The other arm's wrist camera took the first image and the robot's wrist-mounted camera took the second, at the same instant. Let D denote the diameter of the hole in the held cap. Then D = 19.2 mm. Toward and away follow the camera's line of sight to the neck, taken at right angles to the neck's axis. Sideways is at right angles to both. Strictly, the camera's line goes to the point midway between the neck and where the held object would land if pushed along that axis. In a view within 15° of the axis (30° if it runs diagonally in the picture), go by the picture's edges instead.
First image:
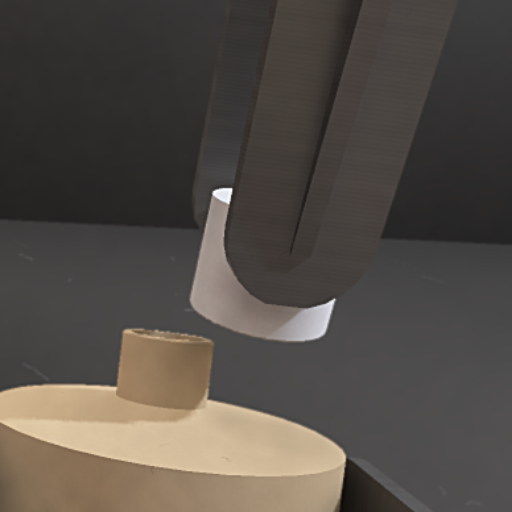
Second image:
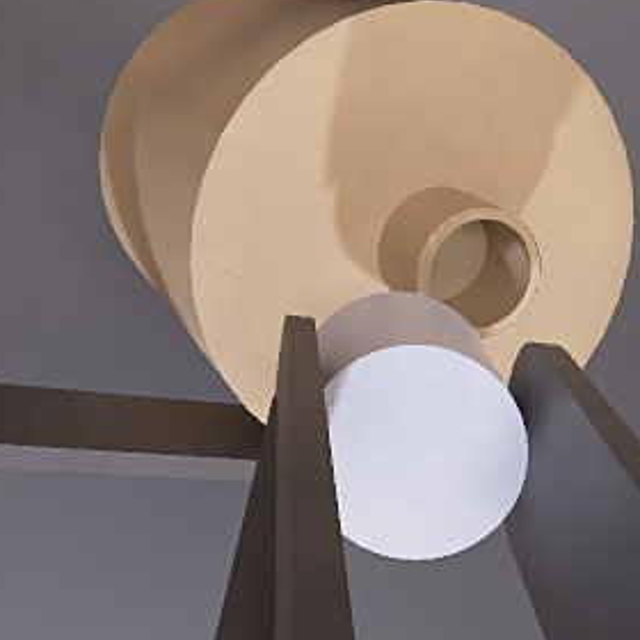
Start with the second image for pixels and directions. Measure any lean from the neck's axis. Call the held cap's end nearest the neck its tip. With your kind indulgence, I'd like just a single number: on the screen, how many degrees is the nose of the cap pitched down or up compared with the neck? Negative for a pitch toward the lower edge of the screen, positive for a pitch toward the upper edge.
+10°
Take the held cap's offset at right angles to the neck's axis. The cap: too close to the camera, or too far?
Too close
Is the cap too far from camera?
No
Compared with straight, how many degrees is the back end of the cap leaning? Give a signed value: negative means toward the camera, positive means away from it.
-15°
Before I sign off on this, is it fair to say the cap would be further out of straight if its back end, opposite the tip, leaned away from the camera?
No
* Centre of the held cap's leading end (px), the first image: (256, 314)
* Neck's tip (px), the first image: (168, 335)
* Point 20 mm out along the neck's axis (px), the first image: (180, 231)
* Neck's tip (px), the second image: (480, 274)
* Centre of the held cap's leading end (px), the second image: (395, 385)
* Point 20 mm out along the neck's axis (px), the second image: (568, 324)
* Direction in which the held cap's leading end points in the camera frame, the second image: [0.06, -0.12, 0.99]
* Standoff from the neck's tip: 6.4 mm
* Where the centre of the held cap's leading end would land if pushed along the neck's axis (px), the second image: (374, 366)
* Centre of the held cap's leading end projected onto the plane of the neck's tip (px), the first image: (251, 350)
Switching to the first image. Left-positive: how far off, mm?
-15.0 mm
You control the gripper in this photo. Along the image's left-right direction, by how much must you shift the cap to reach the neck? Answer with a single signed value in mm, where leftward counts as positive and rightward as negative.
+15.0 mm
